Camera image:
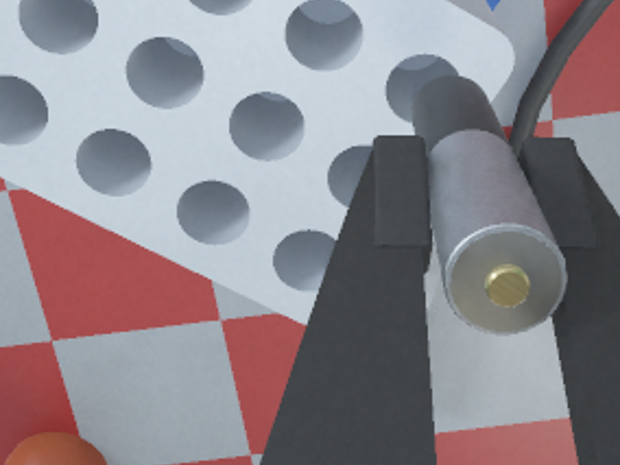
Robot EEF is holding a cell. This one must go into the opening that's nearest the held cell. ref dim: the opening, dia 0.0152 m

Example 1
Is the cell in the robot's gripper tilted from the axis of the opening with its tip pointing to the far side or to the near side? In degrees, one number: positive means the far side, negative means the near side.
4
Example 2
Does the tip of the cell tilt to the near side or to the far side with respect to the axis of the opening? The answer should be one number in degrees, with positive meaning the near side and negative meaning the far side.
-4
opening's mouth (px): [423, 90]
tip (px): [450, 111]
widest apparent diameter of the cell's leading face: 79 px
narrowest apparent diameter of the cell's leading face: 74 px
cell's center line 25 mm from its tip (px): [472, 178]
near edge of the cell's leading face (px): [441, 75]
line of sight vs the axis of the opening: 25°
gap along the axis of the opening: 12.2 mm
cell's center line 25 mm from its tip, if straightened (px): [472, 188]
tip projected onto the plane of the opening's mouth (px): [442, 83]
